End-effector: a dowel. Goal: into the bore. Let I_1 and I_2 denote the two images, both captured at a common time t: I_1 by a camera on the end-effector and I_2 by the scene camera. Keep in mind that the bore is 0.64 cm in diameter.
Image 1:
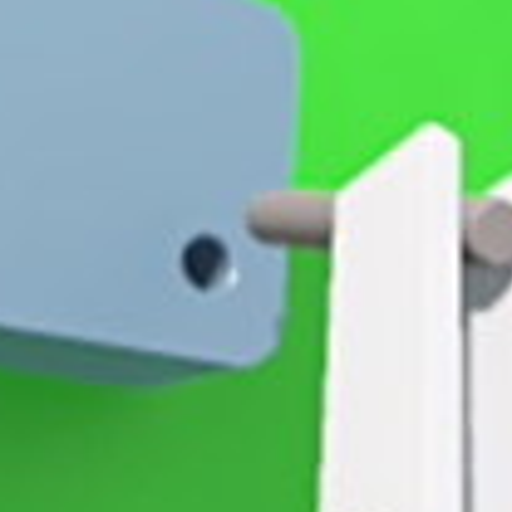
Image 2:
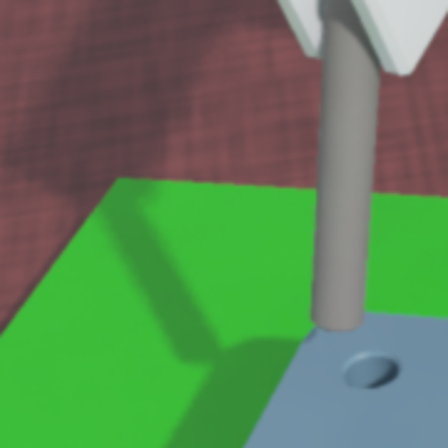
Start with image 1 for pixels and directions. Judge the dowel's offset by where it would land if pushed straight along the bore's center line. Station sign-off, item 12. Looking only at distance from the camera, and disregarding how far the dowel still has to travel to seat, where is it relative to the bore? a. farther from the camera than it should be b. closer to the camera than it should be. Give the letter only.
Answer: a
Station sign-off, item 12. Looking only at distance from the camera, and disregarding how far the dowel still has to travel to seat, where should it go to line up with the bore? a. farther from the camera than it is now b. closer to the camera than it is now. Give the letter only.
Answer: b
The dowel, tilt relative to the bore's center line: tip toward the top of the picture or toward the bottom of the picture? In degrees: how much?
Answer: up, 9°
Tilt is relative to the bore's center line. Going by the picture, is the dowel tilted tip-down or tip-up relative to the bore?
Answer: tip-up
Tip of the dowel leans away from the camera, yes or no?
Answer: Yes
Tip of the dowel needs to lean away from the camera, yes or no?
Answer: No
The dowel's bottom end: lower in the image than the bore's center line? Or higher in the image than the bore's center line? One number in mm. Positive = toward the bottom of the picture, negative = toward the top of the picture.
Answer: -2.7
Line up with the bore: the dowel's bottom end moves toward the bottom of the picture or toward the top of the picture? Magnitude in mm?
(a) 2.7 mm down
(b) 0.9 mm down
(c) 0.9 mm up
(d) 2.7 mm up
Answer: a
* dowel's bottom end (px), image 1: [269, 217]
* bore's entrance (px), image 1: [209, 263]
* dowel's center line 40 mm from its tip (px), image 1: [454, 229]
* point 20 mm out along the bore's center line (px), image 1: [311, 230]
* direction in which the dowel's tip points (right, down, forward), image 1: [-0.49, -0.03, 0.87]
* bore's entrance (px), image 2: [371, 369]
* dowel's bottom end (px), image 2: [336, 322]
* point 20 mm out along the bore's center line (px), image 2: [344, 226]
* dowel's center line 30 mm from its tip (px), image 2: [351, 61]
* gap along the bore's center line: 9.5 mm
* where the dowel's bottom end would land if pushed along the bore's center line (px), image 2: [349, 388]
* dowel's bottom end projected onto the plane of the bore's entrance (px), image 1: [222, 234]
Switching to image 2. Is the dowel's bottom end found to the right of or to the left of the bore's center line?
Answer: left
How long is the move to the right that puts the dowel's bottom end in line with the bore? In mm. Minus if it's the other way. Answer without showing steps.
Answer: +2.9
